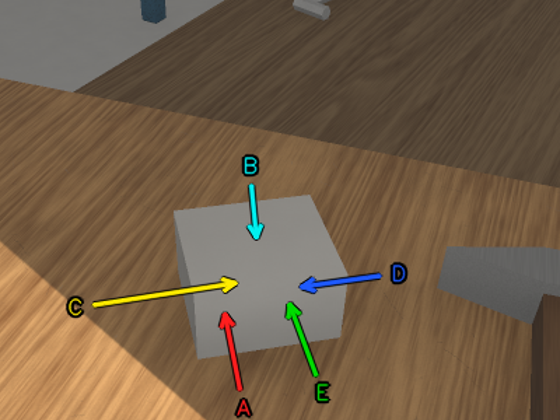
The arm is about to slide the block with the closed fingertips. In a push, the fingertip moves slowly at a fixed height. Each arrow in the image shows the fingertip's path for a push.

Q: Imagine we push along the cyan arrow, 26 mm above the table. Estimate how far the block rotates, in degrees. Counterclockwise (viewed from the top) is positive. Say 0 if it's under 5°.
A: 0
